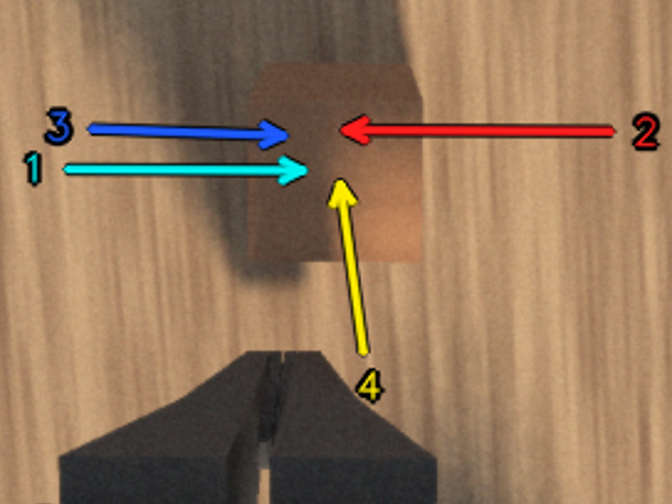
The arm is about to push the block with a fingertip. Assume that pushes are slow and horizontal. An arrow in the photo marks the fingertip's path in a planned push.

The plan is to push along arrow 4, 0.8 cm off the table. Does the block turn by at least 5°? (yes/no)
no
